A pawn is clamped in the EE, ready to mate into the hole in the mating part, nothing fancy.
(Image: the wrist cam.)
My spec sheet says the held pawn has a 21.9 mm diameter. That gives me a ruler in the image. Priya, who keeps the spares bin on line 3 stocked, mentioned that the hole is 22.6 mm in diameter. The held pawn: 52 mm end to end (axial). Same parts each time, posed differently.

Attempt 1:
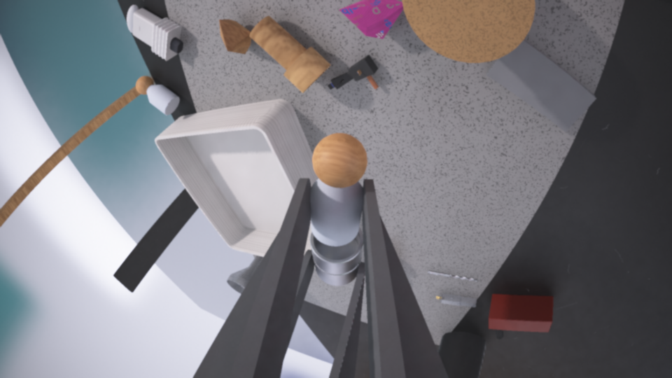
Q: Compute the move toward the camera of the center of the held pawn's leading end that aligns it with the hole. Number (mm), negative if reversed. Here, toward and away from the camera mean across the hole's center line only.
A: 1.8
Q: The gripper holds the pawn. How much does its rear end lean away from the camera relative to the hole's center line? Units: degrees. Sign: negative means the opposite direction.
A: 4
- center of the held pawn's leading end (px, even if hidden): [335, 226]
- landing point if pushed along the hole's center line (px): [335, 235]

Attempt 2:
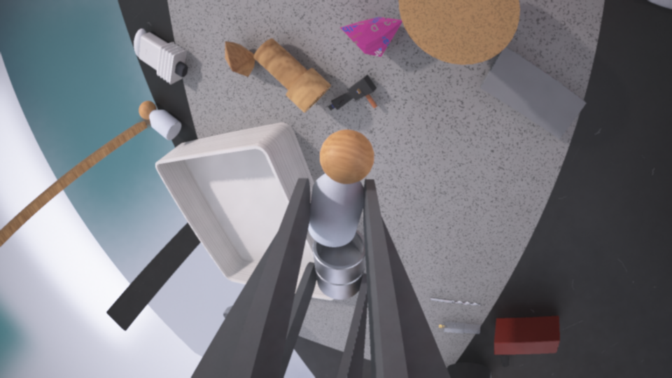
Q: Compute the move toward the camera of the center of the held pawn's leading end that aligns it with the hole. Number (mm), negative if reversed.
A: 3.4
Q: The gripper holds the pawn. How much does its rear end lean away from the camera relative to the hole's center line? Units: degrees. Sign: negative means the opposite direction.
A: -1
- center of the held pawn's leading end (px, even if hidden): [331, 227]
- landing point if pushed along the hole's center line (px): [332, 240]

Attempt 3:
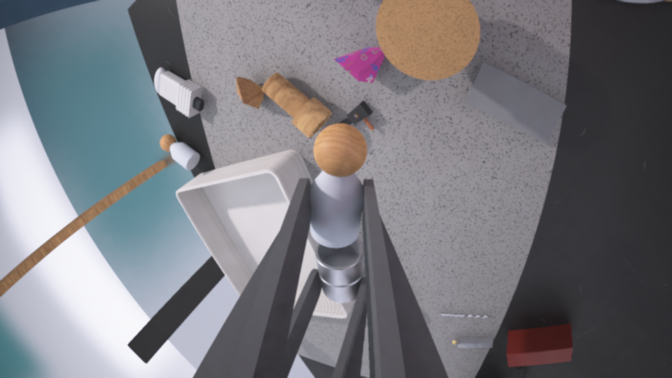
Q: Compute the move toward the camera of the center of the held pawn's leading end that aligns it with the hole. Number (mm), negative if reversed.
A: -8.8
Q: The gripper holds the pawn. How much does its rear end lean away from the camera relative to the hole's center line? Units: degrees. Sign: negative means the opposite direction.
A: -1
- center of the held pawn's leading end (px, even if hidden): [334, 230]
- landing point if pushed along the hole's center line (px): [339, 263]

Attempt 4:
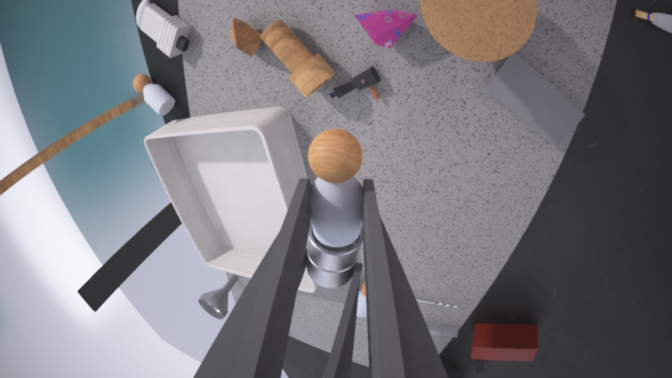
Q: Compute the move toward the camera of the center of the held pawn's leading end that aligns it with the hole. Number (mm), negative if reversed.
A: 0.0
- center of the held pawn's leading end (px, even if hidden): [336, 227]
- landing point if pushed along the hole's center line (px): [336, 231]

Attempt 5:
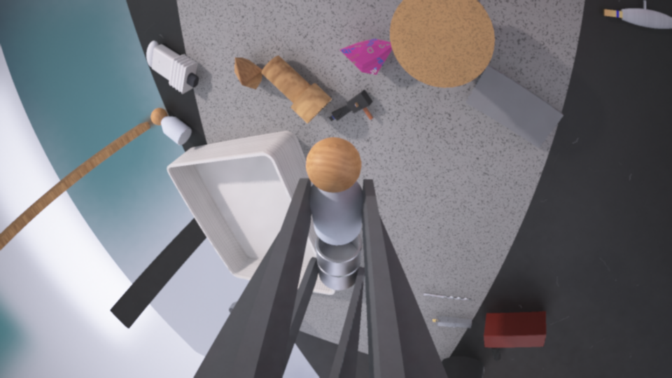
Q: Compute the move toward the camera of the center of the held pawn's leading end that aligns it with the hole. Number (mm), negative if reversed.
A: -9.3
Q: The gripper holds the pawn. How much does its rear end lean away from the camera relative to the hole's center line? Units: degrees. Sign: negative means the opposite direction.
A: -8
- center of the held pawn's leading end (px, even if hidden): [337, 224]
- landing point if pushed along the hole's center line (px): [338, 257]

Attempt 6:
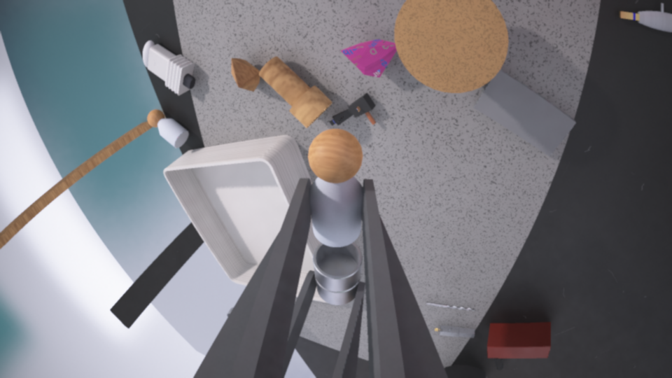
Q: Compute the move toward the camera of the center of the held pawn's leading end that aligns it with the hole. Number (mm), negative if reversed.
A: 0.0
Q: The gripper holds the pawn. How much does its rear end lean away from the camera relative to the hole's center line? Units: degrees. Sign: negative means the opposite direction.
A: 0
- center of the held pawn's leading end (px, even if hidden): [336, 227]
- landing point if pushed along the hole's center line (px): [337, 257]

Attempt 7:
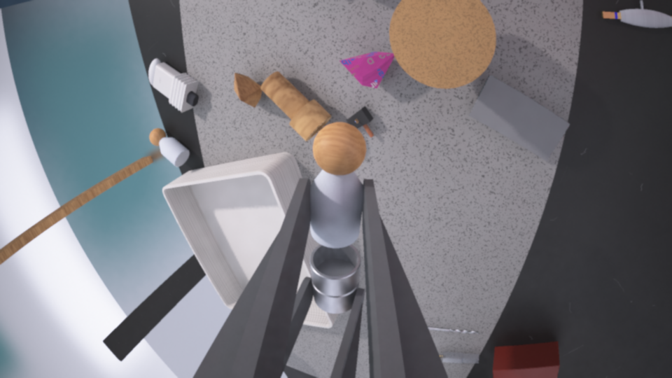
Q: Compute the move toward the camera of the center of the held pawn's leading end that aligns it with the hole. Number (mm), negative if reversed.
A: -1.8
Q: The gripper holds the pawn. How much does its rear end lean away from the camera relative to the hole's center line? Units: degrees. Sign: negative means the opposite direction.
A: 0
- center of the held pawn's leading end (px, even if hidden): [335, 230]
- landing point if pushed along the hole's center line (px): [335, 261]

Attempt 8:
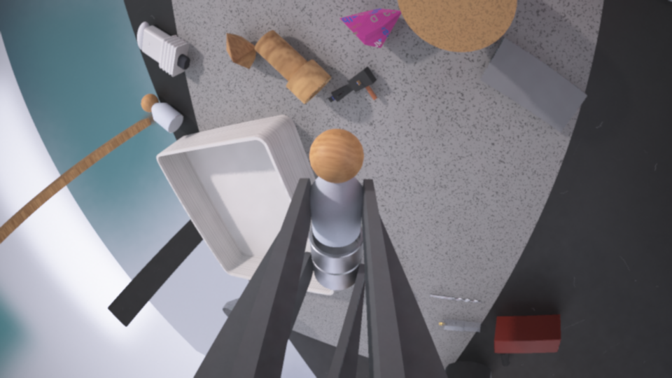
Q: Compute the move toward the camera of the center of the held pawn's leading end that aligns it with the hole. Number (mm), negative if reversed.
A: -0.1
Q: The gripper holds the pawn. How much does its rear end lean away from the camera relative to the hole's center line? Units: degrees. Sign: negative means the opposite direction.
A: 0
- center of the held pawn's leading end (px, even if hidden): [336, 227]
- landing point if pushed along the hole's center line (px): [336, 234]
